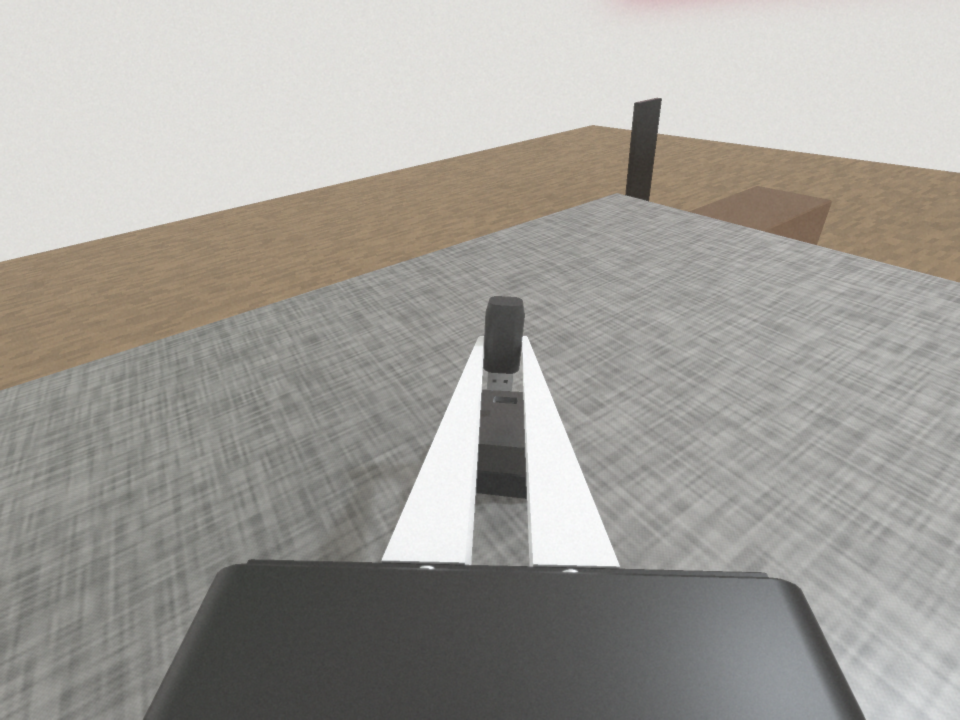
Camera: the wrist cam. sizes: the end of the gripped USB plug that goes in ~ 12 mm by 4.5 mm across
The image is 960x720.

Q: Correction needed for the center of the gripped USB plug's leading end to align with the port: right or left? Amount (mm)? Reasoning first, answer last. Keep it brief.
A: Bottom at (499, 388), port at (505, 400)
Gap along the axis ≈ 14.8 mm
Pushed straight in, it lands at (501, 411)
Its miss has a component of 5.1 px left
Scale that way ≈ 1.98 px/mm
Offset = 5.1 / 1.98 = 2.6 mm
Answer: 2.6 mm right
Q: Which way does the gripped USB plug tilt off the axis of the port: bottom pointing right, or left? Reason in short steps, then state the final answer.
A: Bottom at (499, 388)
30 mm back along its center line: (503, 333)
If it were straight, that would be at (495, 335)
The difference has a component of 8.3 px right
At about 2.26 px/mm, that's 8.3 / 2.26 = 3.7 mm
Its top leans asin(3.7 / 30) = 7° that way, so its bottom points left
Answer: Left
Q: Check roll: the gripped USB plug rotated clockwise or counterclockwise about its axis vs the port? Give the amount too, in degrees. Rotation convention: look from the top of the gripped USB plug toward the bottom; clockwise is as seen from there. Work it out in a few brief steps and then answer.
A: Across its bottom, its midline runs from (486, 387) to (511, 388)
Matched to the port, that would run from (487, 386) to (511, 390)
So it's rolled about 9° counterclockwise
Answer: 9° counterclockwise
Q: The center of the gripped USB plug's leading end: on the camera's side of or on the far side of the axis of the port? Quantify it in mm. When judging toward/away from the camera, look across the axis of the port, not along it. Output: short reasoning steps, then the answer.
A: Bottom at (499, 388), port at (505, 400)
Gap along the axis ≈ 14.8 mm
Pushed straight in, it lands at (501, 411)
Its miss has a component of 10.9 px towards the camera
Scale that way ≈ 1.31 px/mm
Offset = 10.9 / 1.31 = 8.3 mm
Answer: 8.3 mm to the camera's side
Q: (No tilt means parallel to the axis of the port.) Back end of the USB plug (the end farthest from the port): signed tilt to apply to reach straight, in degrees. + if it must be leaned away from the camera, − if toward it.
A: -2°
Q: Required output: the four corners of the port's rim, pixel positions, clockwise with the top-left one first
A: (494, 396), (518, 397), (516, 404), (492, 402)
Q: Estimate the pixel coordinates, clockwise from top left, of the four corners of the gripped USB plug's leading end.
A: (487, 384), (511, 386), (511, 391), (486, 390)
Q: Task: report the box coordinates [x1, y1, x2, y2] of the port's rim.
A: [492, 396, 518, 404]
